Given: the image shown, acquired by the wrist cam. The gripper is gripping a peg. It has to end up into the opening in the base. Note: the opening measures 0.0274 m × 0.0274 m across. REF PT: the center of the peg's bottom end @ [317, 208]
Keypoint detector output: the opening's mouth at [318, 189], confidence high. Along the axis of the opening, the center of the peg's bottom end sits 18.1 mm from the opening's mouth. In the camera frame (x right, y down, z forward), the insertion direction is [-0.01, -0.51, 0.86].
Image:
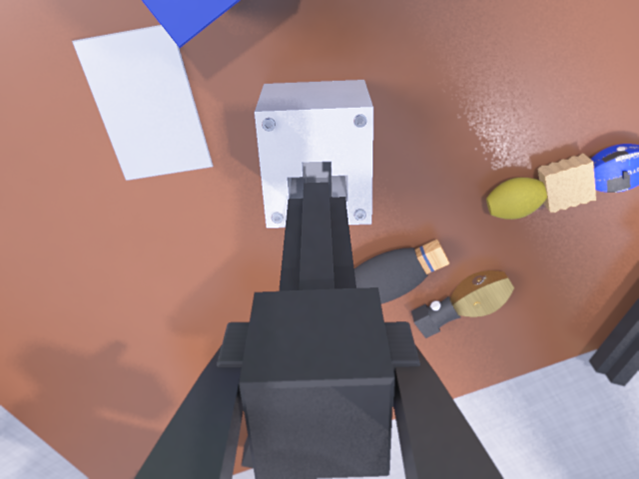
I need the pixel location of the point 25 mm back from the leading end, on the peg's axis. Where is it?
[317, 238]
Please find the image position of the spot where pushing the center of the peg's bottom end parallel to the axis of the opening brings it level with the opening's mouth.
[317, 190]
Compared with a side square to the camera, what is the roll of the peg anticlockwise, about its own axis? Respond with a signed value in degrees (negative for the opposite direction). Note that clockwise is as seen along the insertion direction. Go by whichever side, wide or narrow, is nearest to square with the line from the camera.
+2
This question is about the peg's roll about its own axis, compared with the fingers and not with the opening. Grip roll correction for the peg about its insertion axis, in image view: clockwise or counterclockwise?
clockwise
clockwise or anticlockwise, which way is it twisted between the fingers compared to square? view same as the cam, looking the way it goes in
anticlockwise
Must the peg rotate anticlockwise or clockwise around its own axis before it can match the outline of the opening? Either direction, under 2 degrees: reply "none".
none
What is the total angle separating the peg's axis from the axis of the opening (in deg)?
0 degrees
